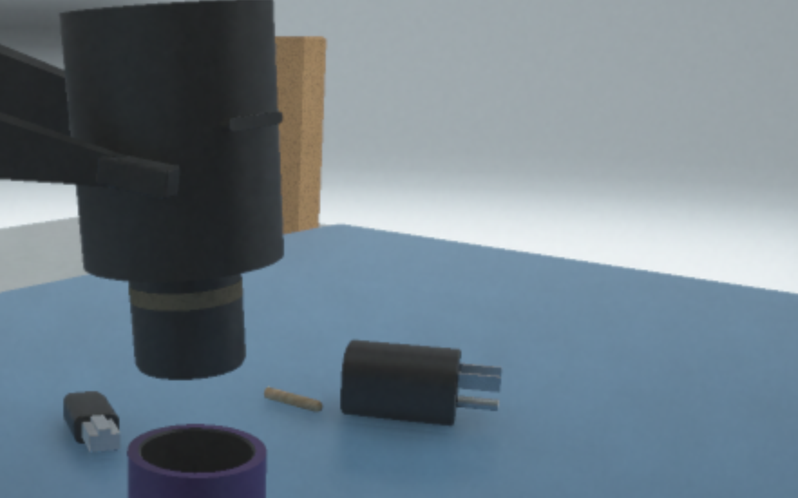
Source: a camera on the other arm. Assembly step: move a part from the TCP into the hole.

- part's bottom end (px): [190, 363]
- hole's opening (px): [196, 449]
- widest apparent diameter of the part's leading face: 105 px
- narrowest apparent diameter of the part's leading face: 32 px
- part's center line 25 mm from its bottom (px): [184, 277]
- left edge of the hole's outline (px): [140, 448]
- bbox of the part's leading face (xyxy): [138, 347, 243, 380]
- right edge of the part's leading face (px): [243, 360]
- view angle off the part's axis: 73 deg
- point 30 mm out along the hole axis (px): [197, 347]
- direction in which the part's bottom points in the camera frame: [0.07, 0.96, 0.27]
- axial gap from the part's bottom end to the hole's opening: 23 mm
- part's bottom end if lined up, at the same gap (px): [197, 372]
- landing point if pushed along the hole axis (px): [190, 438]

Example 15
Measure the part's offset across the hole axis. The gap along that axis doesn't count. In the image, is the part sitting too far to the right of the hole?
No

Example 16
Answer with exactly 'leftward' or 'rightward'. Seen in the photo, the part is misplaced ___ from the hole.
leftward

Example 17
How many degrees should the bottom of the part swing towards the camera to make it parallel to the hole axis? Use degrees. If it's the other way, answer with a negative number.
0

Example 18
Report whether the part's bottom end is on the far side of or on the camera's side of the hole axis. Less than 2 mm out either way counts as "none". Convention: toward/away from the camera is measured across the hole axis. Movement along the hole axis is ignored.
far side

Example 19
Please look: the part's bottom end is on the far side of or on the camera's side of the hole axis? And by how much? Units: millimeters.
8 mm to the far side

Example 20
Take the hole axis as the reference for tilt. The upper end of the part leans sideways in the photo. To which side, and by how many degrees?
Left, 4°
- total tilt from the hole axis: 4 deg
